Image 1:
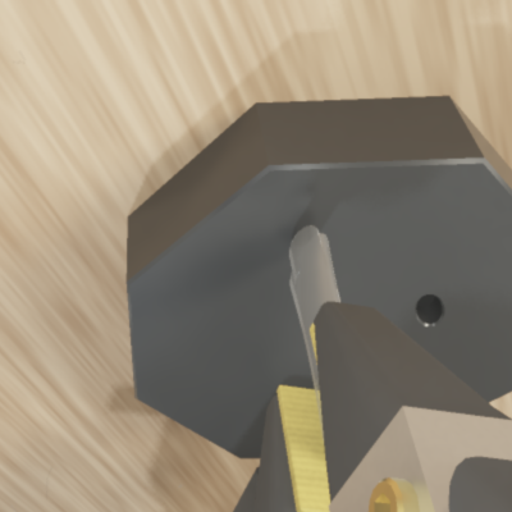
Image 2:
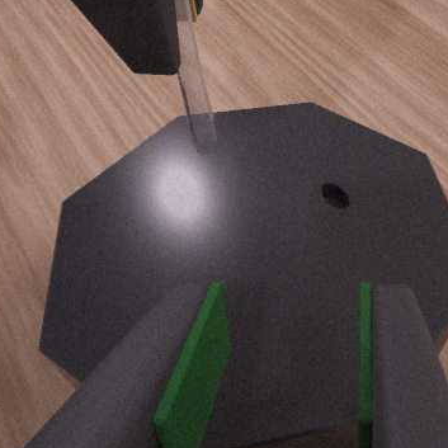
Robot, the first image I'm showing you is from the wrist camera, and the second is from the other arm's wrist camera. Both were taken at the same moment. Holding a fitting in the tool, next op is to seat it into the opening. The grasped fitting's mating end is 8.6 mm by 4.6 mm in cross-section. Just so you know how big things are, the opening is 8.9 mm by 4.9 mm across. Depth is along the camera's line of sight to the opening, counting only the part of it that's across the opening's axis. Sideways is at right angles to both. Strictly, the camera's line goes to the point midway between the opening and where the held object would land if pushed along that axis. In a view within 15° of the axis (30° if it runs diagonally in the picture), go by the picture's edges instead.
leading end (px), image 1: (303, 243)
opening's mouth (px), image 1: (429, 310)
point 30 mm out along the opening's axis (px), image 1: (476, 433)
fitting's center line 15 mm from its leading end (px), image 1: (317, 301)
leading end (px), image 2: (206, 143)
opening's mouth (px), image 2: (335, 194)
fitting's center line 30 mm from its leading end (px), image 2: (181, 32)
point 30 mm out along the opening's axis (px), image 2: (338, 90)
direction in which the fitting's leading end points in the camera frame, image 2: [-0.06, 0.64, 0.76]
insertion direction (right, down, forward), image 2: [-0.06, 0.64, 0.76]
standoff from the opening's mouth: 2 mm
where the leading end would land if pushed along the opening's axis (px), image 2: (207, 149)
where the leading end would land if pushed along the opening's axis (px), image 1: (301, 235)

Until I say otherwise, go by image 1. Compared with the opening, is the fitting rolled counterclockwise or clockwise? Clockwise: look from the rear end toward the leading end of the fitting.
clockwise

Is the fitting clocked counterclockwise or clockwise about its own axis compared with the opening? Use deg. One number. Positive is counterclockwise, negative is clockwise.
-36.3

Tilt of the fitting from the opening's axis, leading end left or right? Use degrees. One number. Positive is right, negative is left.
0.0

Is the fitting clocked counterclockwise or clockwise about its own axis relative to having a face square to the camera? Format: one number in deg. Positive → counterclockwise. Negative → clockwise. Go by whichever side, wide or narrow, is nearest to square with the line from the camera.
-30.5

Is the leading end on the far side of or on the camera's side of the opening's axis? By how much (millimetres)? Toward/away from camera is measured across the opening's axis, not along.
camera's side, 29 mm

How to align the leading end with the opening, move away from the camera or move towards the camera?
away

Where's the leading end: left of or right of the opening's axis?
left

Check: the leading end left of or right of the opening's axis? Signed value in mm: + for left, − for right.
18
